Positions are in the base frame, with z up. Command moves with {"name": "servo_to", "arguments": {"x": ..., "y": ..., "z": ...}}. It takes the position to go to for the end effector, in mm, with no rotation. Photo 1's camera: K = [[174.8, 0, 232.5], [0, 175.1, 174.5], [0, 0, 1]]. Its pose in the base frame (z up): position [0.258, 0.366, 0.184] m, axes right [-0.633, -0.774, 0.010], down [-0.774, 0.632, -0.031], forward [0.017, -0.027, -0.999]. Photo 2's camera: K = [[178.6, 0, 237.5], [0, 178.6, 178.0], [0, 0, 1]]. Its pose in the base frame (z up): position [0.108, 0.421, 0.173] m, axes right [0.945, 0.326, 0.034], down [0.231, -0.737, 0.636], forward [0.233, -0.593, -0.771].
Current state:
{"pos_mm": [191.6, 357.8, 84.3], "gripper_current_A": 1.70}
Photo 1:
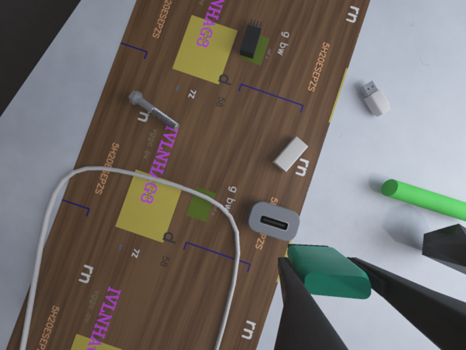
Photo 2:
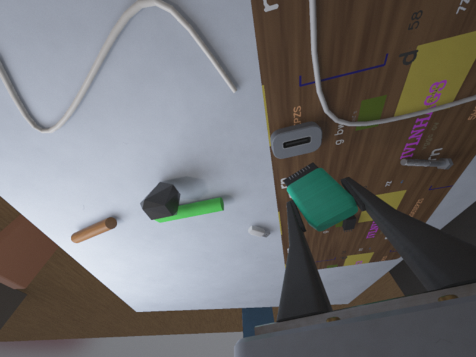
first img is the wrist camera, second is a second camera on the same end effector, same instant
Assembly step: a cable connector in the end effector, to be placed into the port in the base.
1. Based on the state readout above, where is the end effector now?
[191.6, 357.8, 84.3]
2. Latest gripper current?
1.70 A
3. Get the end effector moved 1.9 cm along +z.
{"name": "servo_to", "arguments": {"x": 191.6, "y": 357.8, "z": 103.3}}
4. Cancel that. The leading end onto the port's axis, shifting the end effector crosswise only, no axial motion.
{"name": "servo_to", "arguments": {"x": 203.5, "y": 362.5, "z": 84.3}}
